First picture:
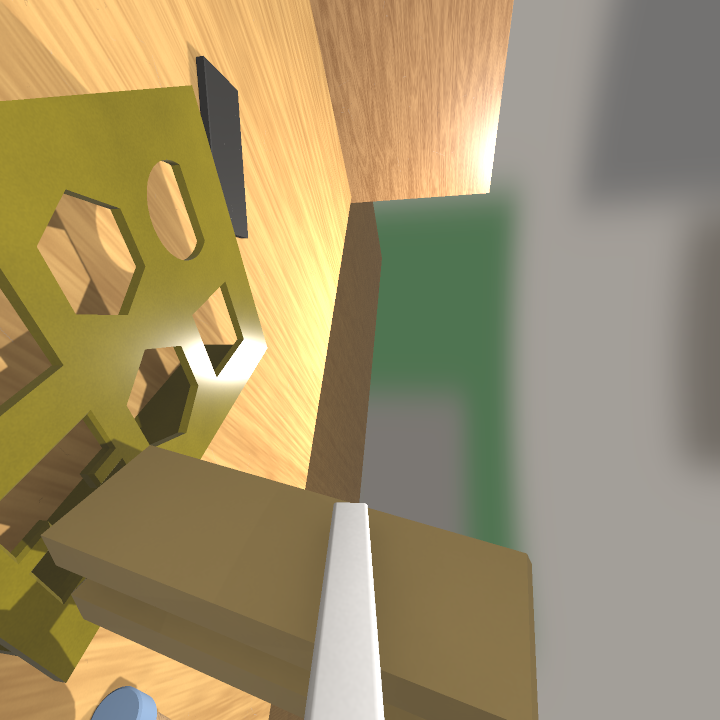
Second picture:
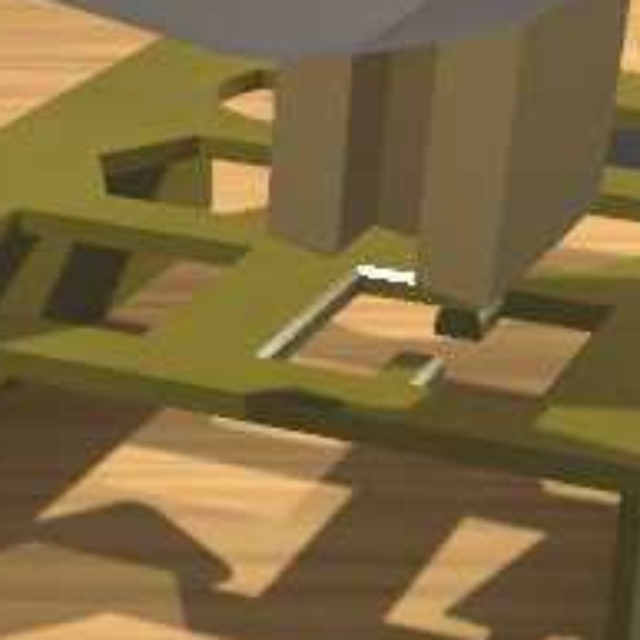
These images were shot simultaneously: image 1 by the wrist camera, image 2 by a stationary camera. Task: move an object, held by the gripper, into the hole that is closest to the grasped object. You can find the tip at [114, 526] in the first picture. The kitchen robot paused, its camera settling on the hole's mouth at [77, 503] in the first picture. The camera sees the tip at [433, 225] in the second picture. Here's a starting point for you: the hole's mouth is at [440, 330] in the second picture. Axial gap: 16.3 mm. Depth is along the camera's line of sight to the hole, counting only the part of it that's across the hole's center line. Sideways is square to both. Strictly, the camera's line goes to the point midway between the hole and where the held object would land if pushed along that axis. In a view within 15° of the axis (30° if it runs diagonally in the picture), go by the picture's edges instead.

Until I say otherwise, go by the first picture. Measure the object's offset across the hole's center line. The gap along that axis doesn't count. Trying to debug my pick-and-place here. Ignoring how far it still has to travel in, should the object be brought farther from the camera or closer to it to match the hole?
Farther
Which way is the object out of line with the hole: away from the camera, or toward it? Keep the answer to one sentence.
It is out of line toward the camera.
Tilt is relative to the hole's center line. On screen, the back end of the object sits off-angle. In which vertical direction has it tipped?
Down
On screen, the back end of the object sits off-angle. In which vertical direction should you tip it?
Up
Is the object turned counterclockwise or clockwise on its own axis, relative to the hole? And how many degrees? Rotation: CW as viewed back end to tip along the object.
Clockwise, 8°
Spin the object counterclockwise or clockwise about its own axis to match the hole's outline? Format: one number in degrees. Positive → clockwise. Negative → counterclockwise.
-8
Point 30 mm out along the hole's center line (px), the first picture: [172, 511]
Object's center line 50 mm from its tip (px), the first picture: [284, 587]
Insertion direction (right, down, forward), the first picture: [-0.98, 0.00, 0.19]
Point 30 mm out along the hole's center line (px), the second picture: [455, 110]
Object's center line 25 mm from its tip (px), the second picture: [453, 46]
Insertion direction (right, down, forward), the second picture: [-0.01, 0.90, 0.44]
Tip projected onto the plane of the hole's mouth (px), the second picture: [426, 345]
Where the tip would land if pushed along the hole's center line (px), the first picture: [62, 521]
